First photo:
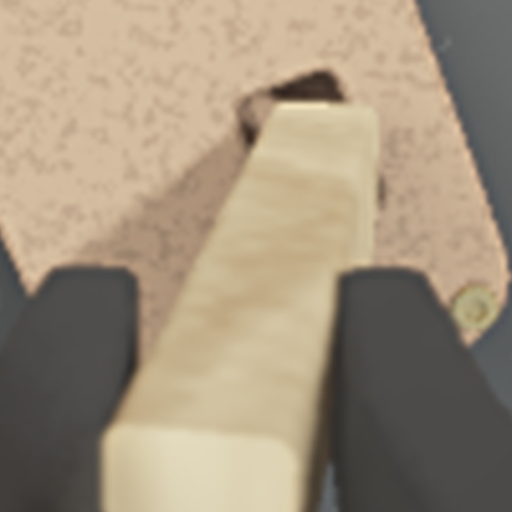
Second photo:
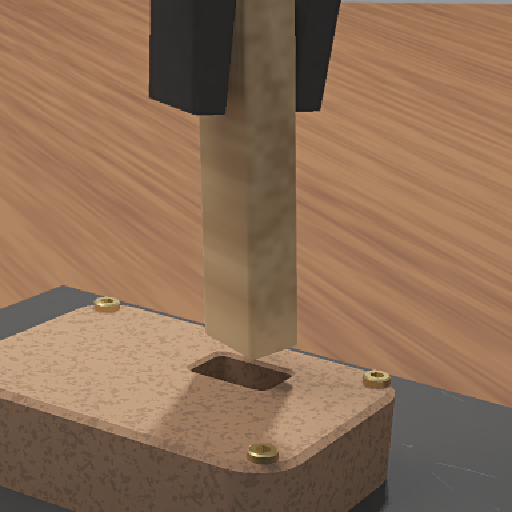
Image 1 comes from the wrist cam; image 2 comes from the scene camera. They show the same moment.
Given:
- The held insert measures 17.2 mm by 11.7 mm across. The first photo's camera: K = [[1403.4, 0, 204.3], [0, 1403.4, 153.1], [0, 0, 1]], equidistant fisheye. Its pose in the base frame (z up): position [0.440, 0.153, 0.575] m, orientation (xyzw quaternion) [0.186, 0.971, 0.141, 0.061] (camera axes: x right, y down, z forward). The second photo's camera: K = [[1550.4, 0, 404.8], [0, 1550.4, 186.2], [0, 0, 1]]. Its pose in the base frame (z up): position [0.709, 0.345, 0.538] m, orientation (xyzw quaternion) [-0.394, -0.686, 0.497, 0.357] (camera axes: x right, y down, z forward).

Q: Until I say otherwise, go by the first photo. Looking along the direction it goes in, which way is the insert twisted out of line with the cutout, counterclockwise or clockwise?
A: It's twisted 22° clockwise out of line.
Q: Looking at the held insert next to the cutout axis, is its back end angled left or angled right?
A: Left
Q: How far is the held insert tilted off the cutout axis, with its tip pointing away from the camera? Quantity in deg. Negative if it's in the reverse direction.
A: 0
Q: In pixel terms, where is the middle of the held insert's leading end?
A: (323, 178)
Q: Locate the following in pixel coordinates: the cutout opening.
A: (308, 156)
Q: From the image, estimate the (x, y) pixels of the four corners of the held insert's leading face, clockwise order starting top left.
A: (271, 100), (379, 106), (373, 254), (269, 248)
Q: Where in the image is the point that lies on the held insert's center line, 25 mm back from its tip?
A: (295, 263)
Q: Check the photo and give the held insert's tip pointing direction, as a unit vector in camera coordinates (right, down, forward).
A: [0.18, -0.30, 0.94]
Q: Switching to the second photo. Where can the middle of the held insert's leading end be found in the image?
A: (251, 337)
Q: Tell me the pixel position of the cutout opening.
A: (241, 370)
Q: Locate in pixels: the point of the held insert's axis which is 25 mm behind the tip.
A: (248, 220)
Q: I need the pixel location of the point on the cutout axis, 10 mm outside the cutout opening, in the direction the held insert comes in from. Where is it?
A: (244, 323)
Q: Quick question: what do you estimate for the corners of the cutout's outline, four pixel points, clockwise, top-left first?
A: (186, 368), (220, 351), (294, 372), (263, 390)
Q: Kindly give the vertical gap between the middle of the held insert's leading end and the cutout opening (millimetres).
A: 7
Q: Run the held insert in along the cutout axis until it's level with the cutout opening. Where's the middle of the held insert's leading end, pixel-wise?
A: (248, 369)
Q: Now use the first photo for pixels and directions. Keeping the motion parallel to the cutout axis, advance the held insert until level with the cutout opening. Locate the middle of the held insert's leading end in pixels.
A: (322, 160)
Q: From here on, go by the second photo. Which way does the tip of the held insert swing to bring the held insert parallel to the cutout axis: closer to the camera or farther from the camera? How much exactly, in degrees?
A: 4° closer
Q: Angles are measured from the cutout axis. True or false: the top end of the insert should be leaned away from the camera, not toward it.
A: True
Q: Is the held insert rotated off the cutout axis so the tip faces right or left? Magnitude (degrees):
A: 5° right
